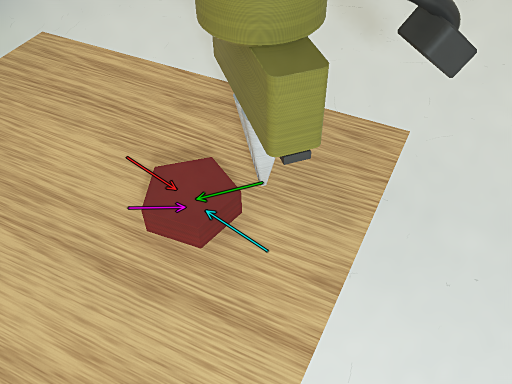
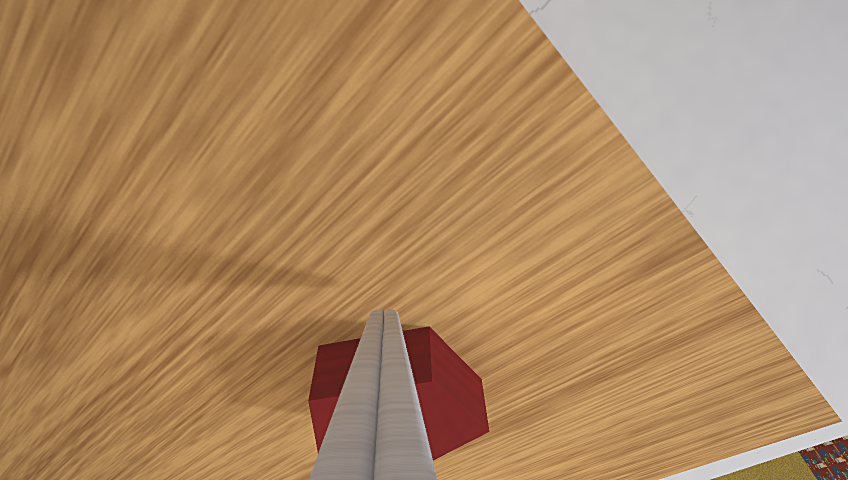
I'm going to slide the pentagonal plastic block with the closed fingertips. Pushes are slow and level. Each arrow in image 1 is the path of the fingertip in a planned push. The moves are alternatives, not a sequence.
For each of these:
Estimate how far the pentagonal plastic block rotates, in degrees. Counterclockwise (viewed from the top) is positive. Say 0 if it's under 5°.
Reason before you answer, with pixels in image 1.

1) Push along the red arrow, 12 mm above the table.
Center of mass: (191, 200)
Path: (127, 157) to (175, 189)
The line of the push goes through the center of mass.
That leaves almost no lever to turn it.
Answer: 0

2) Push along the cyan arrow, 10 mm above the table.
Center of mass: (191, 200)
Path: (267, 250) to (206, 211)
The line of the push goes through the center of mass.
That leaves almost no lever to turn it.
Answer: 0
